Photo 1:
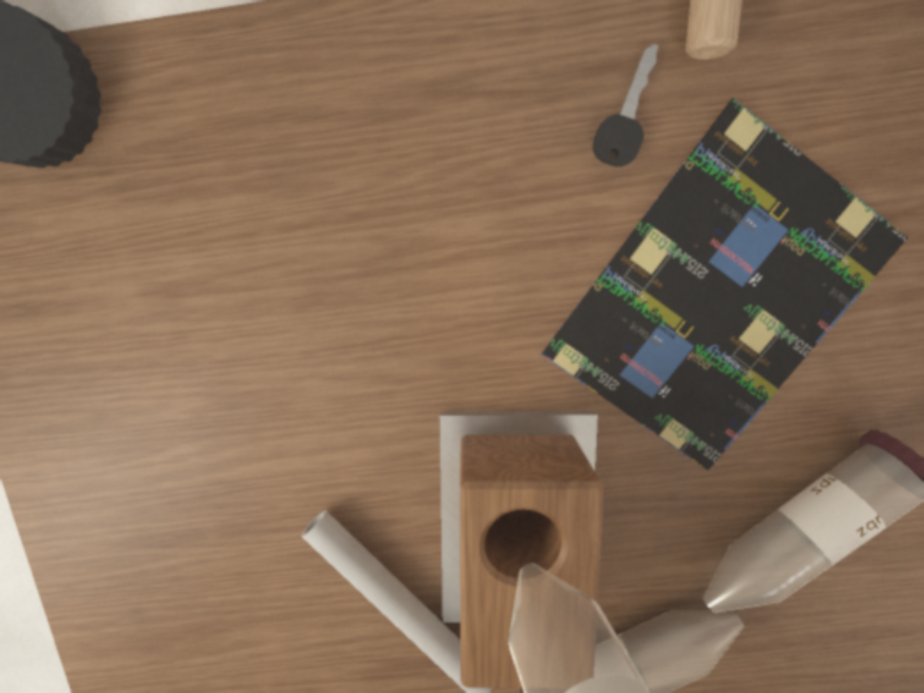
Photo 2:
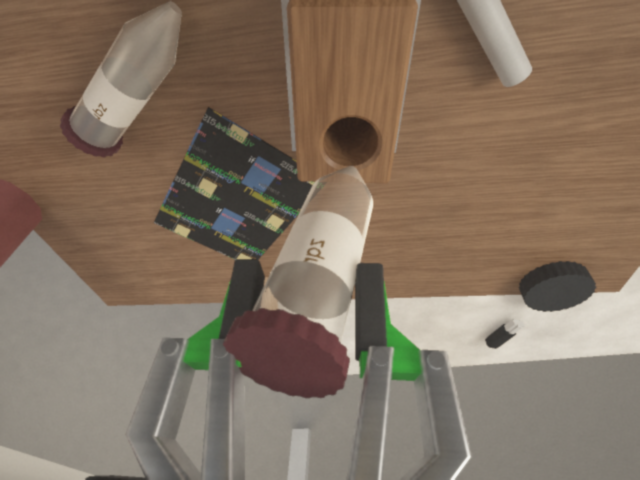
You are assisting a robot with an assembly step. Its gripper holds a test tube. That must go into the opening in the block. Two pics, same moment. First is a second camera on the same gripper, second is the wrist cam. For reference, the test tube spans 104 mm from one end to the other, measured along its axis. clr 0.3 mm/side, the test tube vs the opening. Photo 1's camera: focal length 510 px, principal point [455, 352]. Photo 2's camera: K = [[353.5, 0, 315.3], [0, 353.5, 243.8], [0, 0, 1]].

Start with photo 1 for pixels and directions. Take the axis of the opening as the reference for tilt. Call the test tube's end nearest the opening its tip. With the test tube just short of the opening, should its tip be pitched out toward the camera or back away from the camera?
Back away from the camera
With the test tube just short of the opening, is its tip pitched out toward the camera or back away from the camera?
Out toward the camera
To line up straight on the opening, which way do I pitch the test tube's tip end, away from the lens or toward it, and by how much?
Away from the lens, 6°
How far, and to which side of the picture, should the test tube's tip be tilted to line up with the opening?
10° to the right
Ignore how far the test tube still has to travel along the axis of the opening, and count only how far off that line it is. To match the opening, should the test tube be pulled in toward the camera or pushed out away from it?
Pushed out
